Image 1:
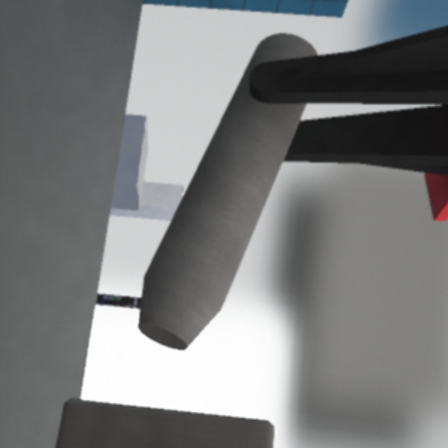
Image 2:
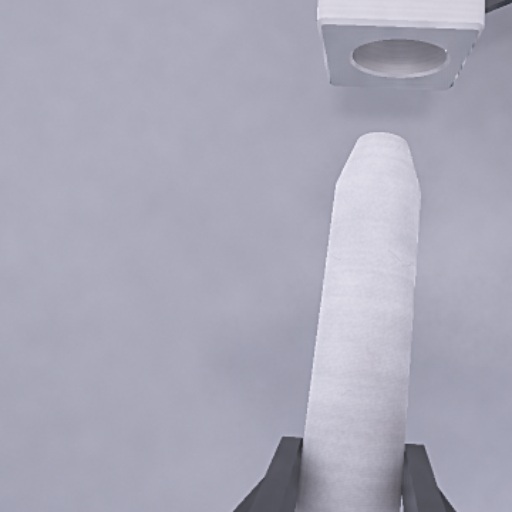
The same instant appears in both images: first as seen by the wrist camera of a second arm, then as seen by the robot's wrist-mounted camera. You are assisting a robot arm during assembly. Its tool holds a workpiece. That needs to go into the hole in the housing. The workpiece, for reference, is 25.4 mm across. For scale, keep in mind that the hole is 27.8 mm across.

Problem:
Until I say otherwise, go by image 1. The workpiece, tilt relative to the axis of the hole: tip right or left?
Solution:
left

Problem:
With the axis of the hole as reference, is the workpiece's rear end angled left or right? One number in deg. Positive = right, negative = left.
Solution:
16

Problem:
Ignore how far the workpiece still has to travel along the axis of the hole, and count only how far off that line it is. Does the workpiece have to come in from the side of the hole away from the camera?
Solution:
Yes

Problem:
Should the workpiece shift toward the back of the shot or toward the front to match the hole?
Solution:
Toward the front

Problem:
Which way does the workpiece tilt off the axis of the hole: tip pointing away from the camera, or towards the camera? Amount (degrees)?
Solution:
towards, 1°

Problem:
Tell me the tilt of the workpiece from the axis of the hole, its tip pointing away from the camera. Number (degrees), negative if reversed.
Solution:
-1

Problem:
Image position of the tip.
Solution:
[162, 337]

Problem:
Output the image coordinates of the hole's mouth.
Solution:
[179, 422]

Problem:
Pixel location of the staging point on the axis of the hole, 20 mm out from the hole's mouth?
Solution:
[187, 349]

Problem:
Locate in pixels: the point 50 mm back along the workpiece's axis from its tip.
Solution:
[223, 203]

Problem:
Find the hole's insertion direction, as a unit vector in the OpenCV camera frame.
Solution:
[-0.13, 0.92, -0.38]

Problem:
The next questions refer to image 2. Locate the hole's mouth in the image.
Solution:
[399, 60]

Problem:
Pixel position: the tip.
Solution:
[382, 145]

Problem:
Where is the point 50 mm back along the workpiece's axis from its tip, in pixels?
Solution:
[366, 307]

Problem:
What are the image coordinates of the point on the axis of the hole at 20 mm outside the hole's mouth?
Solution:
[396, 127]

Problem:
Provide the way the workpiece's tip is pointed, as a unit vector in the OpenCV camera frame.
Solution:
[0.11, -0.94, 0.33]

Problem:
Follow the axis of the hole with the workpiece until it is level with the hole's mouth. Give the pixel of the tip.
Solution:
[385, 69]

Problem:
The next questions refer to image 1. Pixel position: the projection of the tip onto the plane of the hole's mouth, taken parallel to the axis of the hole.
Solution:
[151, 420]

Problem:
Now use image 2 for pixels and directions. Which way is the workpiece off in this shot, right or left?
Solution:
It's off to the left.

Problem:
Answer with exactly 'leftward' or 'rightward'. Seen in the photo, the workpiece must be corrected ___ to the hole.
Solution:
rightward

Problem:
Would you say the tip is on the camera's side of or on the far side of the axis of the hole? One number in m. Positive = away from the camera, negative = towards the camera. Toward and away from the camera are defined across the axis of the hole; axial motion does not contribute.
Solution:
0.008

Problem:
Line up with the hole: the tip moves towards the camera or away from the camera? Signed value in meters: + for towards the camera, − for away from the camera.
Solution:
0.008
